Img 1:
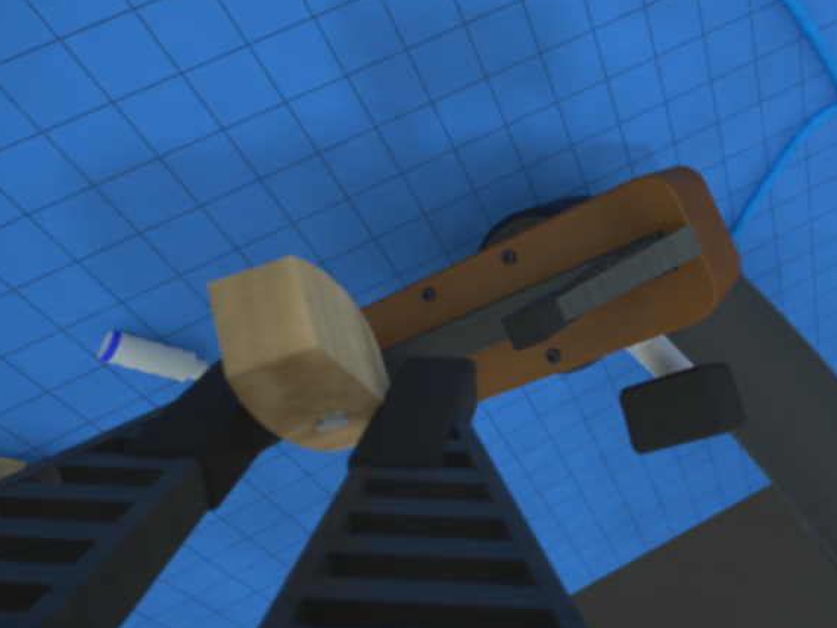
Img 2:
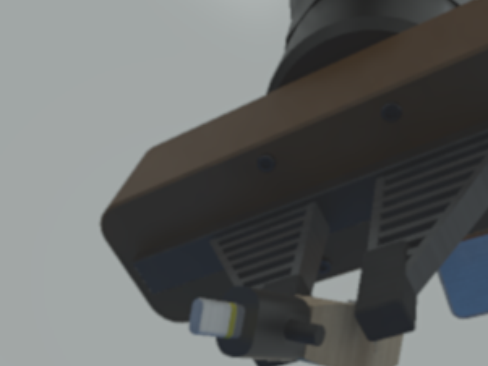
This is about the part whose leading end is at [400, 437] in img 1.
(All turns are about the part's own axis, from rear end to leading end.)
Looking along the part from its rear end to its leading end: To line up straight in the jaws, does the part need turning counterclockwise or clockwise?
Clockwise

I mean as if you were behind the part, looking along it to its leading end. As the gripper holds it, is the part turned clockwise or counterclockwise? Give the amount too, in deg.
Counterclockwise, 25 degrees

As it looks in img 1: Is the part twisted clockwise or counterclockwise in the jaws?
Counterclockwise

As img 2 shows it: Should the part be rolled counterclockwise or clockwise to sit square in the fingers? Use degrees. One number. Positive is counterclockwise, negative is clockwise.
25
